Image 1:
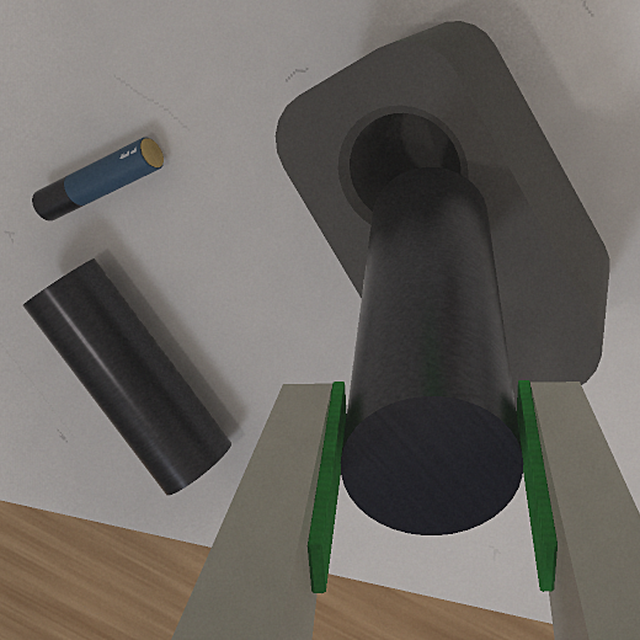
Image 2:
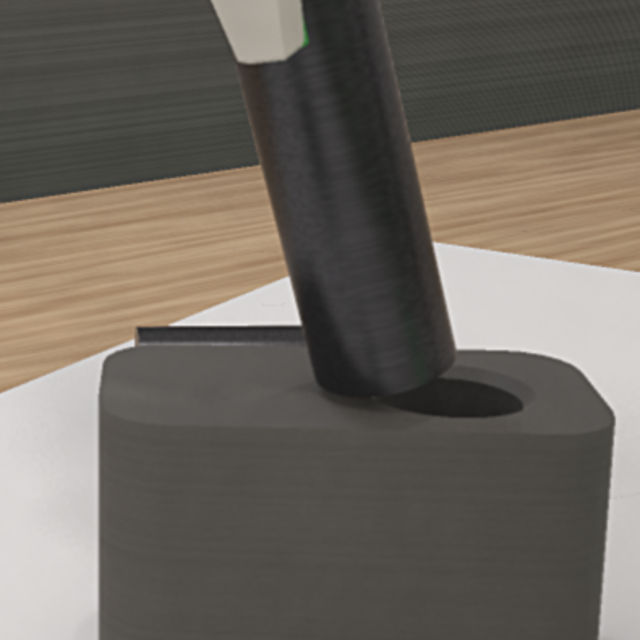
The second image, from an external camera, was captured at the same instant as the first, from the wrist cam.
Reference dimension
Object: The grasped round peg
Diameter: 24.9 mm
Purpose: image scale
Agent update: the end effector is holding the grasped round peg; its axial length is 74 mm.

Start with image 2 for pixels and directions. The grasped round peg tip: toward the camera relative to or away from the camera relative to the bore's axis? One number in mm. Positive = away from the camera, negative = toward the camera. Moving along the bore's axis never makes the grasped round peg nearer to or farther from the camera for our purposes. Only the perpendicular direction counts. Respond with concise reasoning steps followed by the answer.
Image 2: tip at (384, 362), bore at (448, 389)
Image 1: tip at (430, 220), bore at (402, 172)
Let g be the gap along the axis, d the offset away from image 2's camera, and s the offset to the right in image 2
s ≈ -11.0 mm
In image 2 it looks 3.9 mm out along the axis: 0.95 g + 0.32 d + 0.01 s = 3.9
In image 1 it looks 2.7 mm out along the axis: 0.36 g + 0.86 d - 0.37 s = 2.7
Solving: g = 5.5 mm, d = -3.9 mm
Answer: -3.9
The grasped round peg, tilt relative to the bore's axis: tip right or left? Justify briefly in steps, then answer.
Tip at (384, 362)
50 mm back along its center line: (321, 99)
If it were straight, that would be at (396, 81)
The difference has a component of 71.9 px left
At about 6.11 px/mm, that's 71.9 / 6.11 = 11.8 mm
Its rear end leans asin(11.8 / 50) = 14° that way, so its tip points right
Answer: right
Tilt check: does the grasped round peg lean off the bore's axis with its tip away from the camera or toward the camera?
away
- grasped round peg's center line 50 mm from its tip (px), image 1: (431, 362)
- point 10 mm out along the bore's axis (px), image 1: (389, 184)
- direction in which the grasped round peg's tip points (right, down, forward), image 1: [0.00, -0.43, 0.90]
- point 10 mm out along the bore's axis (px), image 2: (450, 335)
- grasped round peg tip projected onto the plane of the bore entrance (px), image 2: (383, 392)
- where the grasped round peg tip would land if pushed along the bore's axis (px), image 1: (435, 212)
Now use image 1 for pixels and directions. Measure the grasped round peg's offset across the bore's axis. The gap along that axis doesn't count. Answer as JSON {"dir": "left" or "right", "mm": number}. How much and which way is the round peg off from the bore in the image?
{"dir": "right", "mm": 7.6}
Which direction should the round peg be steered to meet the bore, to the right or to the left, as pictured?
It should be steered to the left.
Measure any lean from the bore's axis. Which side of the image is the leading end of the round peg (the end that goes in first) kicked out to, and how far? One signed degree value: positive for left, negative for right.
13°
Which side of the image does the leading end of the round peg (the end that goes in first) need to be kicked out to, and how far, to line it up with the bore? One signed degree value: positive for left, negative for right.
-13°
